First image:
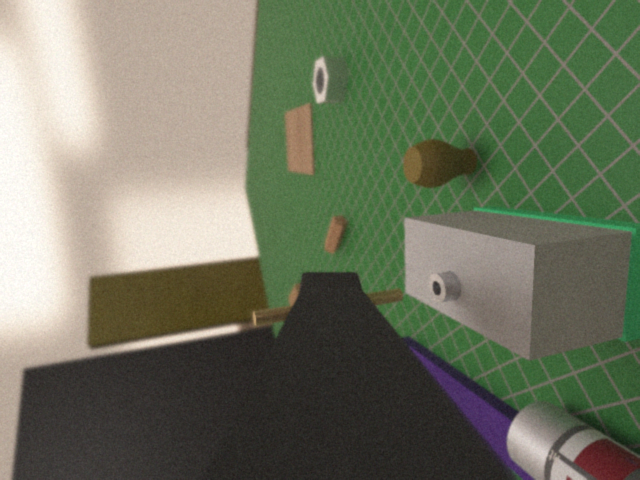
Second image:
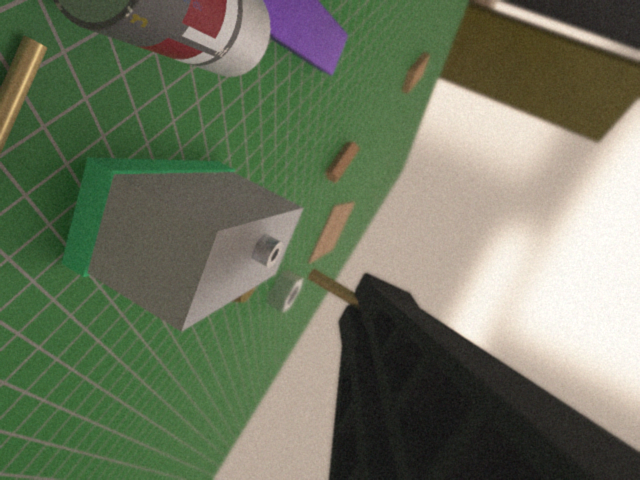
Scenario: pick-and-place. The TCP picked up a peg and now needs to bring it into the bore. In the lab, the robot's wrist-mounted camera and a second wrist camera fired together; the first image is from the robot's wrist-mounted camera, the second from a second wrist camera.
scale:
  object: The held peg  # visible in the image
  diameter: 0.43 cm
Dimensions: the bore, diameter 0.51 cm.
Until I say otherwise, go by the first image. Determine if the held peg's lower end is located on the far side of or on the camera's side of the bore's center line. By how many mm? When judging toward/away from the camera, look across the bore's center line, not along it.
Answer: far side, 0.3 mm
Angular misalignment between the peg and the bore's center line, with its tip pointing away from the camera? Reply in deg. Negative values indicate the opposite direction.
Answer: +3
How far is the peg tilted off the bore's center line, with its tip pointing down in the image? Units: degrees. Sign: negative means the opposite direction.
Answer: 0
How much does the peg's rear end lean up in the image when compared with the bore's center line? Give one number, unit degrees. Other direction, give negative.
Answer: 0
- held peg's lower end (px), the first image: [399, 294]
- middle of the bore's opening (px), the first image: [436, 288]
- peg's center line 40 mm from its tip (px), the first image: [283, 314]
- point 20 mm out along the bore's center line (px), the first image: [383, 297]
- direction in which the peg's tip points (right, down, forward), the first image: [0.93, -0.09, 0.36]
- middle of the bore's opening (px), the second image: [274, 254]
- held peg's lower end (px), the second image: [311, 273]
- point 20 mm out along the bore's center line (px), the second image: [325, 282]
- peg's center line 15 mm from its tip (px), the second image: [349, 296]
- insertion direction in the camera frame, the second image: [-0.87, -0.45, 0.20]
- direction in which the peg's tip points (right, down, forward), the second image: [-0.84, -0.48, 0.24]
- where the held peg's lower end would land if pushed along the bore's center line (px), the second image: [275, 254]
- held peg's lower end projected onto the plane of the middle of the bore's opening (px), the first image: [436, 288]
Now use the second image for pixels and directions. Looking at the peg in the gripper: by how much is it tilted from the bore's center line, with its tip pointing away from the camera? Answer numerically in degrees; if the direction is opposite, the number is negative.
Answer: +2
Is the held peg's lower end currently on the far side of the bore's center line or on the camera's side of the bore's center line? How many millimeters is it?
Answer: far side, 0.1 mm
